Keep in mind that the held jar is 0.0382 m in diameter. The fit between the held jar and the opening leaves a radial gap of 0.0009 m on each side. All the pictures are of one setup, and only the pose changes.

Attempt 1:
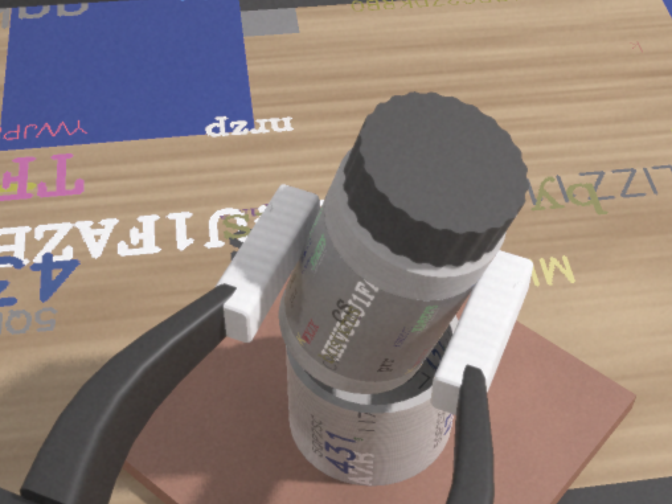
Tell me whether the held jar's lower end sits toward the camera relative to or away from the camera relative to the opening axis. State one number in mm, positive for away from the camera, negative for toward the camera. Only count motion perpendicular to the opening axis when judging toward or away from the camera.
-2
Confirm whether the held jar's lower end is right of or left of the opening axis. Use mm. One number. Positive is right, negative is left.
-6
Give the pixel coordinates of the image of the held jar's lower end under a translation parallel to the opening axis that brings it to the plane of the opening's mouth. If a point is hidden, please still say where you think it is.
[351, 342]
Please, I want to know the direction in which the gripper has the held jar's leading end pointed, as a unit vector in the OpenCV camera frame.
[-0.30, 0.57, 0.77]

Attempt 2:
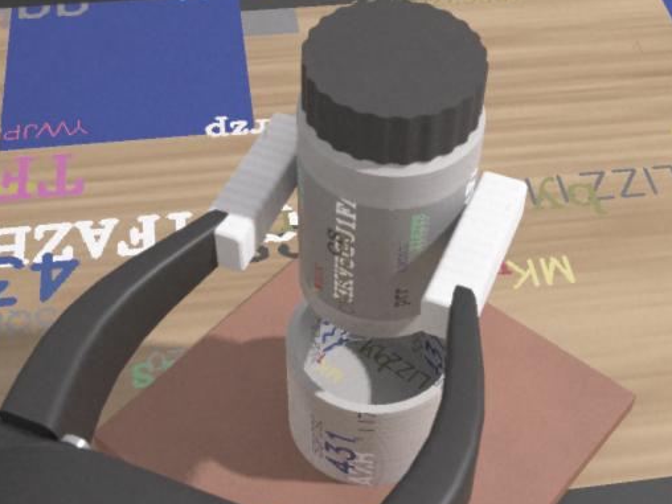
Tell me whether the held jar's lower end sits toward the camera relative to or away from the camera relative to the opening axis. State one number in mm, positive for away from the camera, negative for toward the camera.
0
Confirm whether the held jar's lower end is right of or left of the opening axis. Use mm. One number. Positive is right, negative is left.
0
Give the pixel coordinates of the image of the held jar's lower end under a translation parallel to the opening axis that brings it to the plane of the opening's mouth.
[376, 337]
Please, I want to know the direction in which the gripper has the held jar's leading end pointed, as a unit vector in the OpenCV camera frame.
[-0.04, 0.67, 0.74]

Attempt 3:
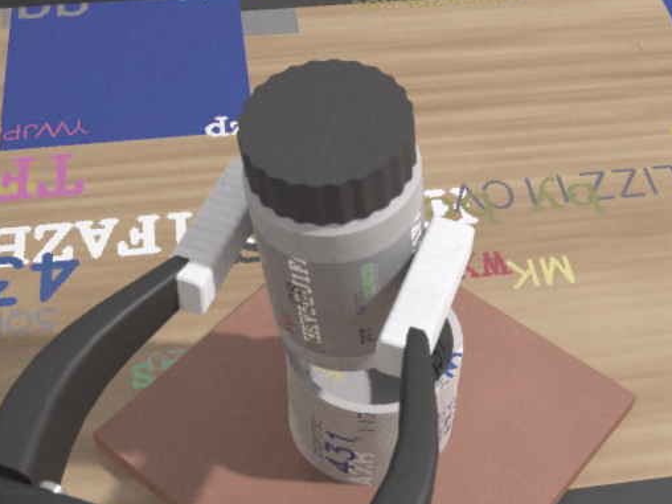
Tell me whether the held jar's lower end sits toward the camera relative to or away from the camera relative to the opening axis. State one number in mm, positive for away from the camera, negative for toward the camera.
3
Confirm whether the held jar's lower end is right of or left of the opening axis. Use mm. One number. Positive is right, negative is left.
-6
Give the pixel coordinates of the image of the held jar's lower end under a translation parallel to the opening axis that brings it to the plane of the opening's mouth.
[351, 328]
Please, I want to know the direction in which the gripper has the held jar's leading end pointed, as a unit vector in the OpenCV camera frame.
[0.06, 0.63, 0.78]
